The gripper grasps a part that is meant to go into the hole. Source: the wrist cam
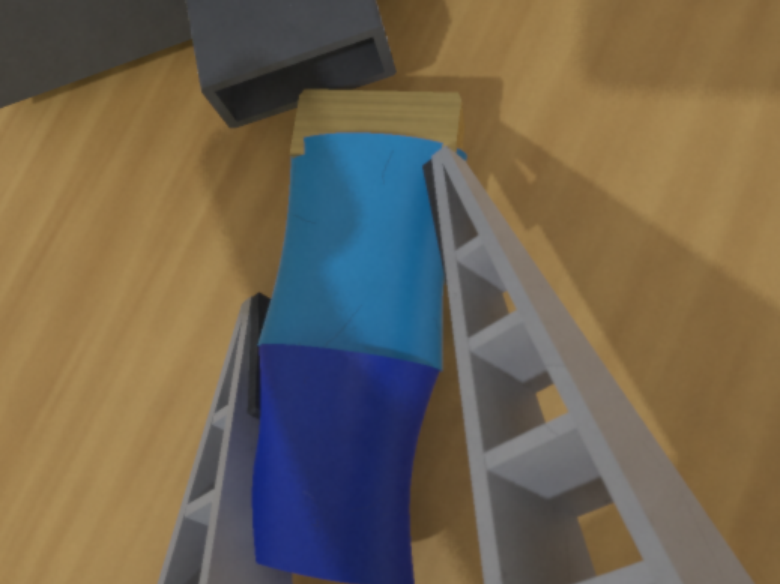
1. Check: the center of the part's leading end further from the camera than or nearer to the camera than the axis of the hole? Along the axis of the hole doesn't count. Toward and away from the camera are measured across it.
Further

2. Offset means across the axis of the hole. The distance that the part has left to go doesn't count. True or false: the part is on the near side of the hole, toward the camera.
False

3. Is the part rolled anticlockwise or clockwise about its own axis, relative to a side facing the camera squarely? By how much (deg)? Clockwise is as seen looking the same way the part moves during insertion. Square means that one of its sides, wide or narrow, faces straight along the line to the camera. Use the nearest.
13 degrees anticlockwise

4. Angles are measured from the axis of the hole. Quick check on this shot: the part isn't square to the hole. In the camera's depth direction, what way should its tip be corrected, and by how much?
Away from the camera, 5°

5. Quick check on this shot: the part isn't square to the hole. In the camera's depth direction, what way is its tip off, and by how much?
Toward the camera, 5°

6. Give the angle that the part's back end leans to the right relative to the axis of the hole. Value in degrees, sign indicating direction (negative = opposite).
-21

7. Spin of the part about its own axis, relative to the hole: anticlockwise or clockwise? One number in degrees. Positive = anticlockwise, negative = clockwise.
-1

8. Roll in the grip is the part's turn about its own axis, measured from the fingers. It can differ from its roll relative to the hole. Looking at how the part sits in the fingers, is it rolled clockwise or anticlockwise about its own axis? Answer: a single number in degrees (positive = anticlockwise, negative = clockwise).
-30

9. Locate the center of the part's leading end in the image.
[383, 103]

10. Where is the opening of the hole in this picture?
[300, 81]

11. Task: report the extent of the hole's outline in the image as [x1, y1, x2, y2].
[214, 36, 384, 121]

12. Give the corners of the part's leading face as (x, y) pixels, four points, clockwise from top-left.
[304, 89], [458, 92], [461, 117], [318, 113]

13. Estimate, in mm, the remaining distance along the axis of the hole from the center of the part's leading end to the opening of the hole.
5.8 mm

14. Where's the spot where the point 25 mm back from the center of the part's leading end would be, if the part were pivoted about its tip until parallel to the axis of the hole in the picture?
[419, 235]

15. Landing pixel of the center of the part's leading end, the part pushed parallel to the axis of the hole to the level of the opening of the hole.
[375, 75]
